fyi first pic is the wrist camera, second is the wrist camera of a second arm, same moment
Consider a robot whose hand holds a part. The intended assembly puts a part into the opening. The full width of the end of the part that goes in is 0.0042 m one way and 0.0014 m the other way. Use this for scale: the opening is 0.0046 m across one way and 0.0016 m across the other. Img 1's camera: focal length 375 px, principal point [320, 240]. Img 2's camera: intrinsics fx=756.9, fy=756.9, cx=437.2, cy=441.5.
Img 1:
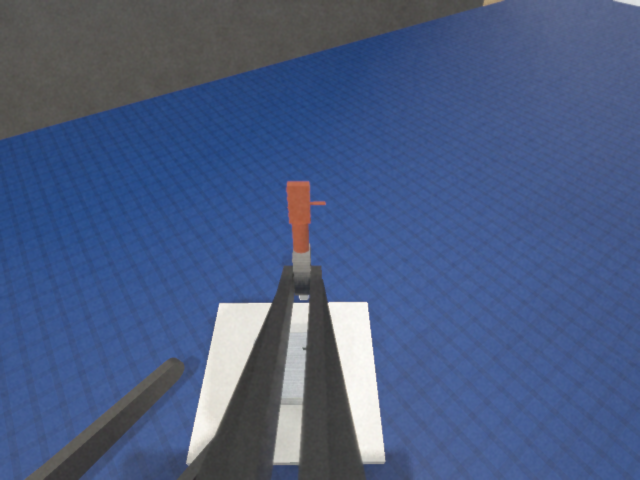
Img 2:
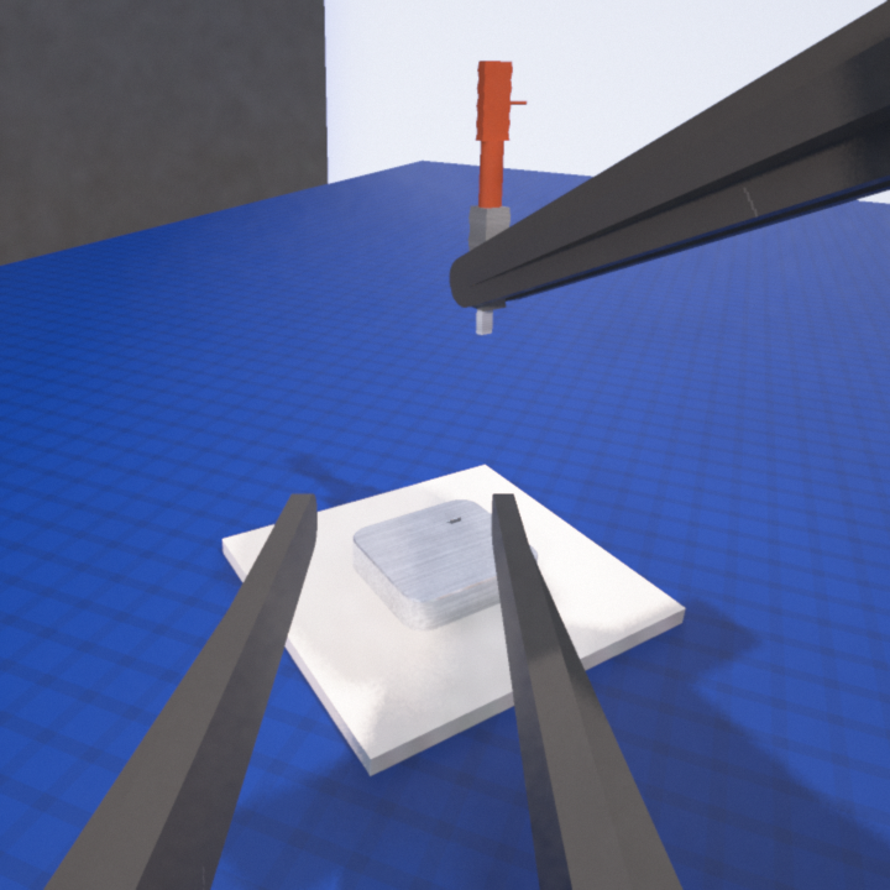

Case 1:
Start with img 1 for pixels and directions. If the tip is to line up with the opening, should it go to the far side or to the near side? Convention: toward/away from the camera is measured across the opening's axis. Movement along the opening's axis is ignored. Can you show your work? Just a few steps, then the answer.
Img 1: tip at [304, 298], opening at [306, 348]
Img 2: tip at [485, 333], opening at [454, 520]
Let g be the gap along the axis, d the offset away from img 1's camera, and s the offset to the right in img 1
s ≈ 0.1 mm
In img 1 it looks 19.5 mm out along the axis: 0.46 g + 0.89 d = 19.5
In img 2 it looks 43.5 mm out along the axis: 0.84 g + 0.42 d + 0.34 s = 43.5
Solving: g = 55.0 mm, d = -6.5 mm
Final answer: Far side
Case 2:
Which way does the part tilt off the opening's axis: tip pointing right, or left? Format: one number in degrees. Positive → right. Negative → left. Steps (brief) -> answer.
Tip at [304, 298]
50 mm back along its center line: [298, 200]
If it were straight, that would be at [299, 205]
The difference has a component of 0.3 px left
At about 3.21 px/mm, that's 0.3 / 3.21 = 0.1 mm
Its top leans asin(0.1 / 50) = 0° that way
Final answer: 0
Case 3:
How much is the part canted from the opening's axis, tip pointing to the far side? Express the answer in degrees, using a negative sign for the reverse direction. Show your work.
If it were straight, the part would be seen about 35° from end-on
It's seen about 38° from end-on
Its top leans 38 - 35 = 3° to the far side, so its tip points to the near side
Final answer: -3
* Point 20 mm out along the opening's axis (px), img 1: [305, 328]
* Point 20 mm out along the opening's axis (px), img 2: [459, 455]
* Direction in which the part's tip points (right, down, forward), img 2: [-0.01, 0.91, 0.41]
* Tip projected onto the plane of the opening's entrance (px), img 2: [470, 531]
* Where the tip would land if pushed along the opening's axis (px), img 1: [307, 360]
